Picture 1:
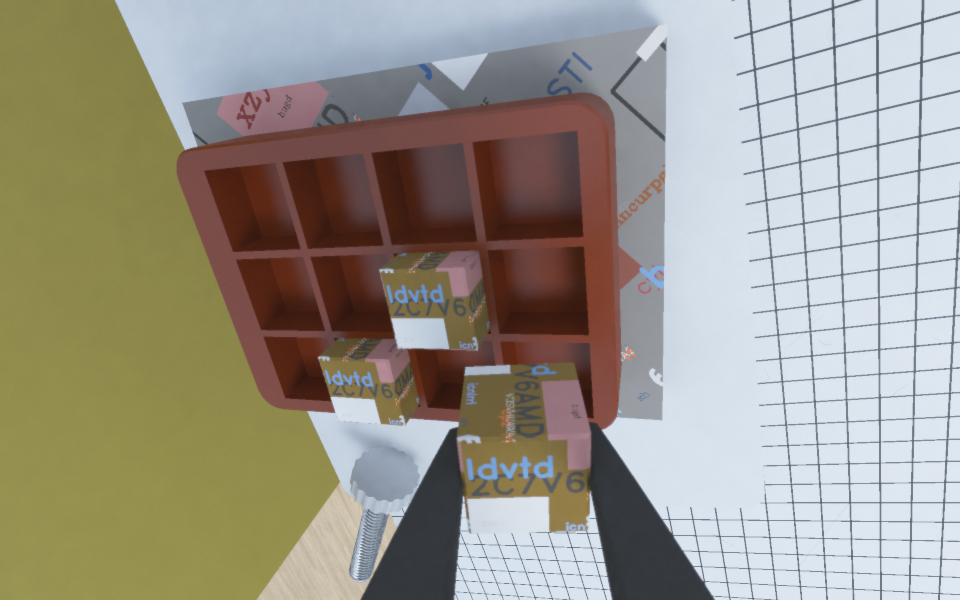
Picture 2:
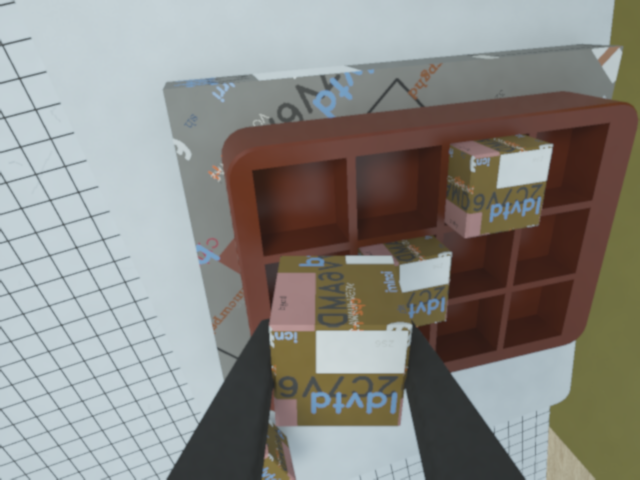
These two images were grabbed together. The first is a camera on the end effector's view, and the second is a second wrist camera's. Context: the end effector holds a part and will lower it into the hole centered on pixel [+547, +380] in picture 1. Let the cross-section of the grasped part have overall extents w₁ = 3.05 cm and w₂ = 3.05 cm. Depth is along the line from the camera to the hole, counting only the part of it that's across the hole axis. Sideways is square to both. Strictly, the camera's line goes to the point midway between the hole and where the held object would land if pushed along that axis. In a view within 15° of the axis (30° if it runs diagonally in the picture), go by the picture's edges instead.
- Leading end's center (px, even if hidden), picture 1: x=521, y=407
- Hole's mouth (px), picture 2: x=303, y=208
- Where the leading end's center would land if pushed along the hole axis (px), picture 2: x=307, y=245
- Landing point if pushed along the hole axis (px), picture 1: x=543, y=345

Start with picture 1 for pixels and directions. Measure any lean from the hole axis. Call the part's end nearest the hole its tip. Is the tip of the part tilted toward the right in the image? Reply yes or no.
no

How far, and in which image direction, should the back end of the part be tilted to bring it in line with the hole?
13° to the left

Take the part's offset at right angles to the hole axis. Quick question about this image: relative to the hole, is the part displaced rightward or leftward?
It's displaced leftward.

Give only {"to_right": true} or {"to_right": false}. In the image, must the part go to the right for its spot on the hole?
{"to_right": true}
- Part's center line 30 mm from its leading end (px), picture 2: x=339, y=374
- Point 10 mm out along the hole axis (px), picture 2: x=310, y=219
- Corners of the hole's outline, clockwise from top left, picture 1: x=500, y=341, x=589, y=343, x=593, y=418, x=510, y=413

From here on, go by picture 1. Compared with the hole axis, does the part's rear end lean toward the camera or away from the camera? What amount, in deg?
Toward, 5 deg
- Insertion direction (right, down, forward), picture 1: [0.28, -0.43, 0.86]
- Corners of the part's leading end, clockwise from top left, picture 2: x=284, y=257, x=387, y=257, x=381, y=339, x=287, y=339

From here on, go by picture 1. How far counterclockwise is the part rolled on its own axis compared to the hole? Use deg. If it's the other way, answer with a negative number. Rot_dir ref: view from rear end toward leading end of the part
-3

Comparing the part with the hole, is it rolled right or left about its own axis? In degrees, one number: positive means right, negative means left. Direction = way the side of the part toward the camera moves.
+3
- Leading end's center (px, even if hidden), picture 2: x=335, y=300
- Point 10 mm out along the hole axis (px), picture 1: x=542, y=396
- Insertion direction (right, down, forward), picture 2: [-0.24, -0.42, 0.87]

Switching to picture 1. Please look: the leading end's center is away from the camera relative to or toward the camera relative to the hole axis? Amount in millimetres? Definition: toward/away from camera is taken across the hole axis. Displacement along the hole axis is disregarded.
Toward, 13.8 mm

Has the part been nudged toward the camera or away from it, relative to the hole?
Toward it
